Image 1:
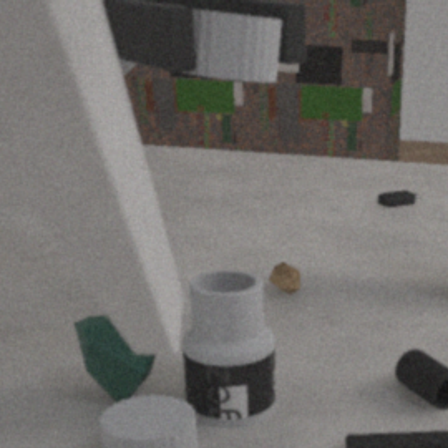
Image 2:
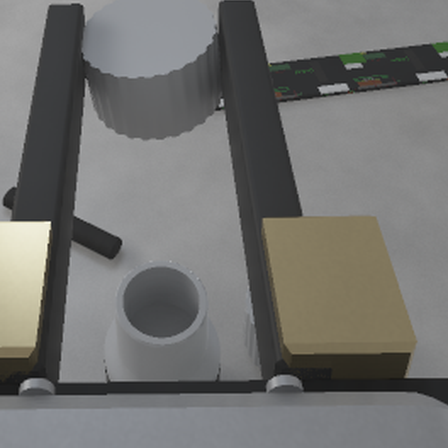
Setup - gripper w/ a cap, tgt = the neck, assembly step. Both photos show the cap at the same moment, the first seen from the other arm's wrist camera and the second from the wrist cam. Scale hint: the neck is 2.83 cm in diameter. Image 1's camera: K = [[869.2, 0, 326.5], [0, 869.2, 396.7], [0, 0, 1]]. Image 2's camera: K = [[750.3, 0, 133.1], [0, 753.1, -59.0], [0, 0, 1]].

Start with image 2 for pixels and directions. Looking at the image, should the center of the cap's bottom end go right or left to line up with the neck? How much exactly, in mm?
0.3 mm left
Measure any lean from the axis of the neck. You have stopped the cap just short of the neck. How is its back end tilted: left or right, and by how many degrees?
Left, 7°
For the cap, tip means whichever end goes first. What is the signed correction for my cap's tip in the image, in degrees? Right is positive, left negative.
-7°
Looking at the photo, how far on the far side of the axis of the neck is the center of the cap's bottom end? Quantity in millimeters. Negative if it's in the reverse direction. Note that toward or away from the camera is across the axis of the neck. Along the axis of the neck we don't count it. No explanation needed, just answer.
+7.1
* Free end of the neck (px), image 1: (226, 281)
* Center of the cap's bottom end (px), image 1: (226, 75)
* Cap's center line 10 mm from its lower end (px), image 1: (228, 44)
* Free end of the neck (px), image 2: (161, 300)
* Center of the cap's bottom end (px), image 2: (158, 91)
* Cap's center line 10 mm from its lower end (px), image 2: (152, 61)
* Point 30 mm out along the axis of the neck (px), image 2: (159, 234)
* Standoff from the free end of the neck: 76.2 mm
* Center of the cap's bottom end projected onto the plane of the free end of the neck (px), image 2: (161, 279)
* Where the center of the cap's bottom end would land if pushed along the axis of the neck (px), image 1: (234, 287)
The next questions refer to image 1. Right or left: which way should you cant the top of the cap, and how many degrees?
Left, 6 degrees
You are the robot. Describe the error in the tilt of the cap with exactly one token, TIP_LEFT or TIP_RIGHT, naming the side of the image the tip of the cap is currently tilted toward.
TIP_LEFT
